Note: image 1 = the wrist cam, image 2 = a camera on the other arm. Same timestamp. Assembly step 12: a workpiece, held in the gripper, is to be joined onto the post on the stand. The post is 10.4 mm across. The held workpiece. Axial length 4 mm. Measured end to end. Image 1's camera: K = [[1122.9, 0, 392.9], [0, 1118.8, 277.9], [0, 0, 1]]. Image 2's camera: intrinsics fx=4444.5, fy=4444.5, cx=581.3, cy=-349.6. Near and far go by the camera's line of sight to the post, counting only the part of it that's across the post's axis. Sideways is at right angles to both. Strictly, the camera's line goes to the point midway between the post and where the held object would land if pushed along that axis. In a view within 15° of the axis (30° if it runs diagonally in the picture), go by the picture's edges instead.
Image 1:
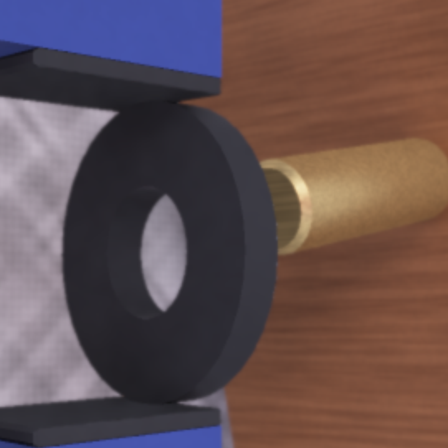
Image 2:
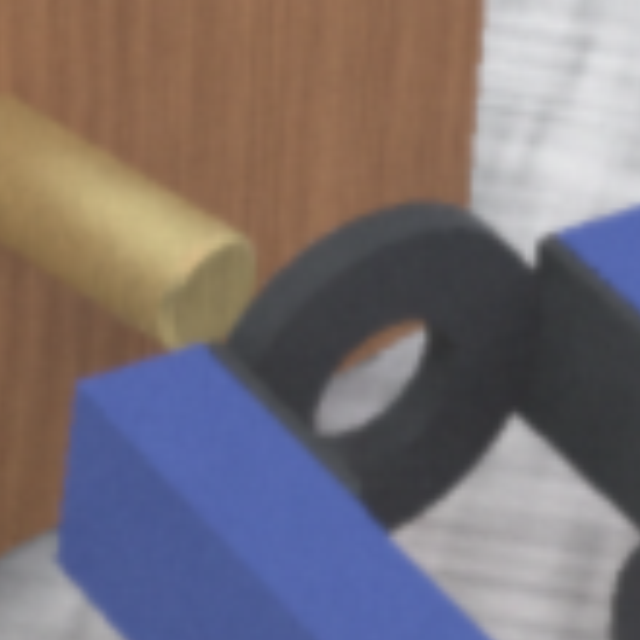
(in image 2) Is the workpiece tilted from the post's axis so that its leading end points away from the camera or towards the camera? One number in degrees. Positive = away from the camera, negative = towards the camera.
5

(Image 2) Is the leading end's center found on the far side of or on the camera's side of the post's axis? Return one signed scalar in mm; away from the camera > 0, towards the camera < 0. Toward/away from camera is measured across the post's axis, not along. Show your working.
Image 2: leading end at (355, 363), post at (214, 296)
Image 1: leading end at (179, 253), post at (270, 208)
Let g be the gap along the axis, d the offset away from image 2's camera, and s the offset downward in image 2
s ≈ -1.3 mm
In image 2 it looks 11.9 mm out along the axis: 0.81 g + 0.59 d = 11.9
In image 1 it looks 2.7 mm across the axis (down is positive): 0.68 d - 0.73 s = 2.7
Solving: g = 12.8 mm, d = 2.6 mm
Answer: 2.6

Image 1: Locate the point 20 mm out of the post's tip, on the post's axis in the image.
(123, 237)

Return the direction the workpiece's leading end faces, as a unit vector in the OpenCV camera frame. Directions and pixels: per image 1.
[0.67, 0.00, 0.75]

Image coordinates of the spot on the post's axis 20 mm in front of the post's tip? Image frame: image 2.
(398, 410)

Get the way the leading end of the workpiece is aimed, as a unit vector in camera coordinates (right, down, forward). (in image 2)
[-0.60, -0.44, 0.67]

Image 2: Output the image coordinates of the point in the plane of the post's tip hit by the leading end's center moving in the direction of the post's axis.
(239, 292)

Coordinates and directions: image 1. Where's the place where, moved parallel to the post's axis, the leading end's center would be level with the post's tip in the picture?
(268, 233)

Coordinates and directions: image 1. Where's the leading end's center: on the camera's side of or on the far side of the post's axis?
far side

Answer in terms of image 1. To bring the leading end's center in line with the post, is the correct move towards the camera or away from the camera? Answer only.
towards
